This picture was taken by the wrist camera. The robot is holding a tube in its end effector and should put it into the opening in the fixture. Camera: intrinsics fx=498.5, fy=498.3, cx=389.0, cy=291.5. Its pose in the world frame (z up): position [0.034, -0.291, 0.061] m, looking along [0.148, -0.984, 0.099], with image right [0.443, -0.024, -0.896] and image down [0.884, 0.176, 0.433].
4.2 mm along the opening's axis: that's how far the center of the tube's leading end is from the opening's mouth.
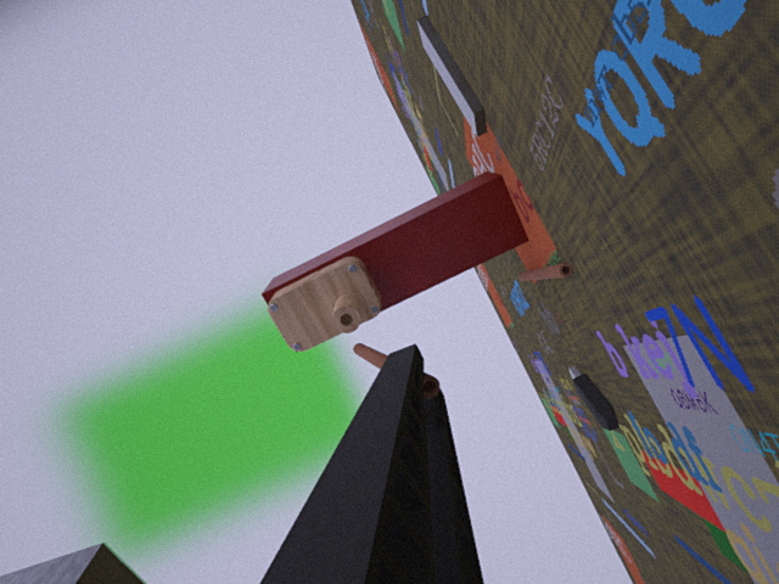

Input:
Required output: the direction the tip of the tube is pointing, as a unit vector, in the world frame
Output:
[0.06, -0.95, 0.31]
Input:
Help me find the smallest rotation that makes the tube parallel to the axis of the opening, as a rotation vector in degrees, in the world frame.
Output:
[18, -2, -11]
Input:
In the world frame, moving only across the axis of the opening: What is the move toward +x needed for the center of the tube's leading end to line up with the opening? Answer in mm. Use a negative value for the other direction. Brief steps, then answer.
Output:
Move to the right ≈ -8.9 mm, along [0.54, -0.07, -0.84]
Move away from the viewer ≈ -15.0 mm, along [0.83, -0.10, 0.55]
x: -8.9 × 0.54 + -15.0 × 0.83 = -17.3 mm
So: -17.3
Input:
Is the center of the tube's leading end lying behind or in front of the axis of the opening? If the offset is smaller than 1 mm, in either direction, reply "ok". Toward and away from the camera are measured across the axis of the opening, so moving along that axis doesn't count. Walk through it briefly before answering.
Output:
Tip at (359,349), opening at (346,319)
Gap along the axis ≈ 4.2 mm
Pushed straight in, it lands at (359,346)
Its miss has a component of 24.8 px away from the viewer
Scale that way ≈ 1.65 px/mm
Offset = 24.8 / 1.65 = 15.0 mm
So: Behind
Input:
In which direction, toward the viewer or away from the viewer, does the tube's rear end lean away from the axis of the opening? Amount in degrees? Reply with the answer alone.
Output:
Toward, 19°
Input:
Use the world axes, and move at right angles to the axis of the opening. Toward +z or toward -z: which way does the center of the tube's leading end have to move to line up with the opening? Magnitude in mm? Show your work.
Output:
Move to the right ≈ -8.9 mm, along [0.54, -0.07, -0.84]
Move away from the viewer ≈ -15.0 mm, along [0.83, -0.10, 0.55]
z: -8.9 × -0.84 + -15.0 × 0.55 = -0.8 mm
So: -z, 0.8 mm
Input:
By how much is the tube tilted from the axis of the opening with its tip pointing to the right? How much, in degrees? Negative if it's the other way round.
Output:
-9
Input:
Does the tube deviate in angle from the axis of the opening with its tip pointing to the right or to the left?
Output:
Left
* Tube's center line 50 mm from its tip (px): (377,358)
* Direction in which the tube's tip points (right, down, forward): [-0.22, 0.02, 0.97]
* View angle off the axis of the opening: 20°
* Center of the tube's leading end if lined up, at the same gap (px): (345,322)
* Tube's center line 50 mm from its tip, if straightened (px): (356,391)
